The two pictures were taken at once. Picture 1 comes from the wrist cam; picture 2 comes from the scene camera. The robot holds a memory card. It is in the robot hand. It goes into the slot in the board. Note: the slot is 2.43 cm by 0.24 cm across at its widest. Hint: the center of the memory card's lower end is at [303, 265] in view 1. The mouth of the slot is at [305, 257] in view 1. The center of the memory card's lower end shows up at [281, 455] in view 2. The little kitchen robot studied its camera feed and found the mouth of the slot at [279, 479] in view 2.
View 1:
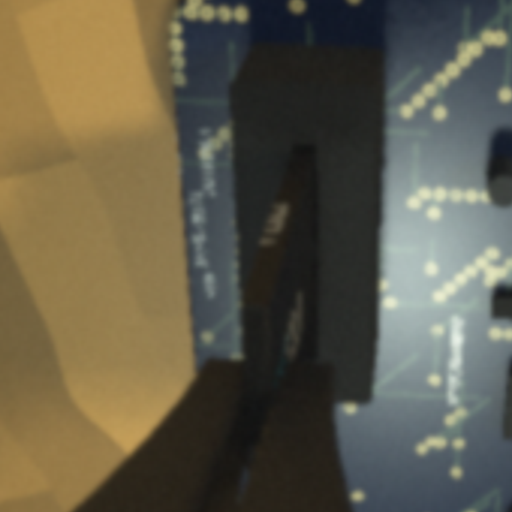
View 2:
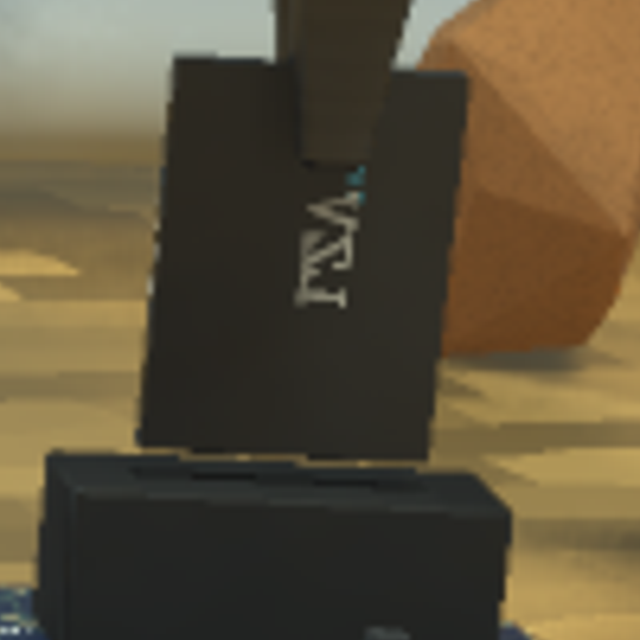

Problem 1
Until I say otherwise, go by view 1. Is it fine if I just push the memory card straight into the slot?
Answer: Yes. It's lined up and straight, so guide it straight in.

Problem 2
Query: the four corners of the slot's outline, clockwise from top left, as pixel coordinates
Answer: [291, 143], [316, 145], [318, 358], [296, 357]

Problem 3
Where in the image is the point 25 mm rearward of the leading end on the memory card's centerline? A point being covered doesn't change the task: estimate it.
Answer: [271, 395]

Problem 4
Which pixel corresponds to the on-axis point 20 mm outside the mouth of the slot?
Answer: [281, 353]

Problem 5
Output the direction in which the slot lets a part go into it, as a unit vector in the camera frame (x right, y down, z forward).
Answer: [0.02, -0.53, 0.85]

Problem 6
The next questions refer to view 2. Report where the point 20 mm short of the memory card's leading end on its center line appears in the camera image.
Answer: [307, 212]

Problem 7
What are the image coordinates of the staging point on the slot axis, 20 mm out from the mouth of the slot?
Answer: [304, 237]

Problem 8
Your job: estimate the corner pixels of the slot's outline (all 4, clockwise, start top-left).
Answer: [129, 468], [421, 484], [428, 490], [134, 475]

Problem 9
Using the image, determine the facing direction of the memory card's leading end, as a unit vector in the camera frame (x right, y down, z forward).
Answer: [-0.09, 0.96, 0.27]

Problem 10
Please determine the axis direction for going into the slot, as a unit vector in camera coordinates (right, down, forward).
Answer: [-0.09, 0.96, 0.27]

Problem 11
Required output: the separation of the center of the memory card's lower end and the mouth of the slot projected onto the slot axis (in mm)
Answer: 2.0 mm

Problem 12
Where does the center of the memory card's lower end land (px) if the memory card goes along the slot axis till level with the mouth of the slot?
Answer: [279, 479]

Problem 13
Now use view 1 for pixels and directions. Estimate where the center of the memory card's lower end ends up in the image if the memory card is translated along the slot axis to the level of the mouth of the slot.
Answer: [305, 257]

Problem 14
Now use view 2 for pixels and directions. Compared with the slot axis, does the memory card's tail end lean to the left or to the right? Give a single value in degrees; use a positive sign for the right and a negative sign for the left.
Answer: 0
